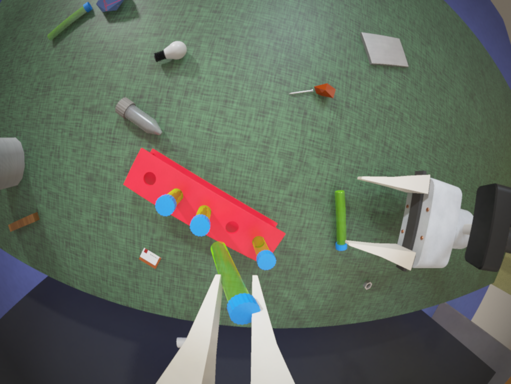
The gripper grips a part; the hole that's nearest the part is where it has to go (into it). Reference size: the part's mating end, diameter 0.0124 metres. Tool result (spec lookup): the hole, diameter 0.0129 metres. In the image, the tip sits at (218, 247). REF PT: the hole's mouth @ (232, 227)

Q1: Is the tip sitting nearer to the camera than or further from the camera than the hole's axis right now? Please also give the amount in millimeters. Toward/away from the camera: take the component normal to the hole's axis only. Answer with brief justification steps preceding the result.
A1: Tip at (218, 247), hole at (232, 227)
Gap along the axis ≈ 39.7 mm
Pushed straight in, it lands at (218, 230)
Its miss has a component of 2.5 px further from the camera
Scale that way ≈ 0.98 px/mm
Offset = 2.5 / 0.98 = 2.6 mm
So: 2.6 mm further
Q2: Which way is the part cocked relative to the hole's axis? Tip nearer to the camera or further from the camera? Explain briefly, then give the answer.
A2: Tip at (218, 247)
50 mm back along its center line: (232, 284)
If it were straight, that would be at (217, 283)
The difference has a component of 2.4 px further from the camera
At about 1.39 px/mm, that's 2.4 / 1.39 = 1.7 mm
Its rear end leans asin(1.7 / 50) = 2° that way, so its tip points nearer to the camera
So: nearer
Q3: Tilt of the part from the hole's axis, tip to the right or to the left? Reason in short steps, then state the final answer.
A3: Tip at (218, 247)
50 mm back along its center line: (232, 284)
If it were straight, that would be at (217, 283)
The difference has a component of 15.1 px to the right
At about 1.72 px/mm, that's 15.1 / 1.72 = 8.8 mm
Its rear end leans asin(8.8 / 50) = 10° that way, so its tip points to the left
So: left
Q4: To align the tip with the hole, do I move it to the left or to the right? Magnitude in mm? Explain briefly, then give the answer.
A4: Tip at (218, 247), hole at (232, 227)
Gap along the axis ≈ 39.7 mm
Pushed straight in, it lands at (218, 230)
Its miss has a component of 13.4 px to the left
Scale that way ≈ 1.04 px/mm
Offset = 13.4 / 1.04 = 12.9 mm
So: 12.9 mm right
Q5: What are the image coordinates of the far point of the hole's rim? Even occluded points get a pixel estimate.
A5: (232, 233)
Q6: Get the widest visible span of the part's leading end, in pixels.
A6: 14
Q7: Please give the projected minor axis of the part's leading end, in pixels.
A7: 12
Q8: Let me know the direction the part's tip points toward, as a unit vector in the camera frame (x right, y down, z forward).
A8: [-0.32, -0.20, 0.93]
